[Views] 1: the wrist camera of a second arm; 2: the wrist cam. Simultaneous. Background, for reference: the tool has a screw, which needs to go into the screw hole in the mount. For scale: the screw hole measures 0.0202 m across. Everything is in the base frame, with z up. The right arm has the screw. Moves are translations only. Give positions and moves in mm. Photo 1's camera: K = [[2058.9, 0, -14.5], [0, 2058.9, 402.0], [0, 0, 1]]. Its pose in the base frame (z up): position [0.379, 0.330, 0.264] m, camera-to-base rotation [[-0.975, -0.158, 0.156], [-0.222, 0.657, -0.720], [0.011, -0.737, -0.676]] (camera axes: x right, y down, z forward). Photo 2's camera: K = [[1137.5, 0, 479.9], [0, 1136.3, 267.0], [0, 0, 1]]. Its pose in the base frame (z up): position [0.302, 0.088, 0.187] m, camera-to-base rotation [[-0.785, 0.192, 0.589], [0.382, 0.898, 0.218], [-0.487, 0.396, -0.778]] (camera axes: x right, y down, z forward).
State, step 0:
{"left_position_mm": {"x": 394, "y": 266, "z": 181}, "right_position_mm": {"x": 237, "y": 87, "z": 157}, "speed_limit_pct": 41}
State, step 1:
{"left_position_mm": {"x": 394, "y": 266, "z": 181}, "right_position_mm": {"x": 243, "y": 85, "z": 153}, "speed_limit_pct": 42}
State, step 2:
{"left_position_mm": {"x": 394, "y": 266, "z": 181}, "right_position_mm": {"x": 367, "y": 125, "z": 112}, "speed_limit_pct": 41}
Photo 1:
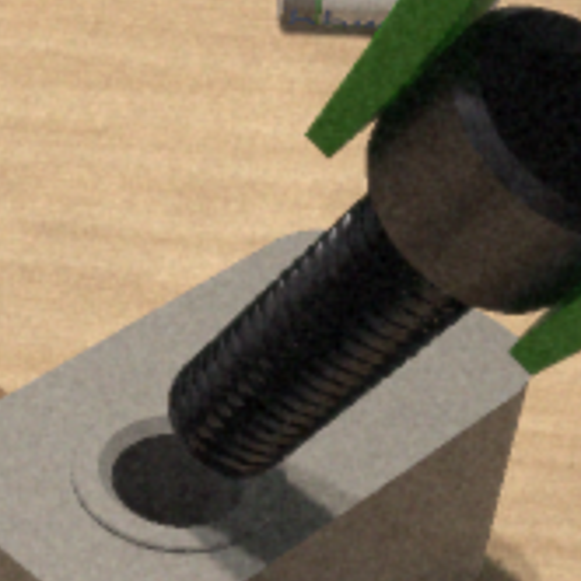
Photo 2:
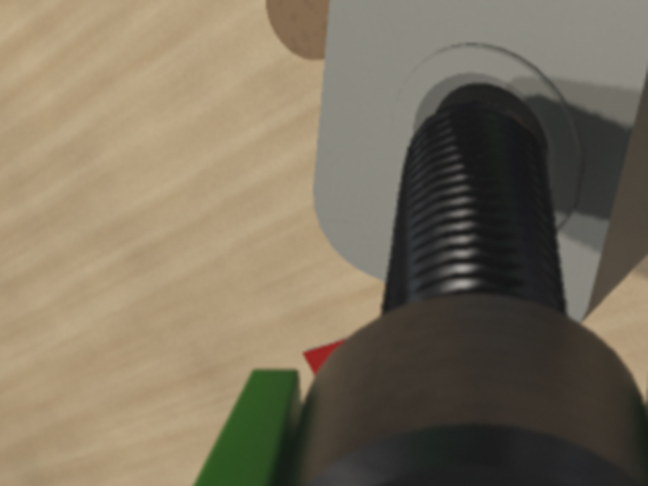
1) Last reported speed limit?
41%
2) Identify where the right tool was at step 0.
{"x": 237, "y": 87, "z": 157}
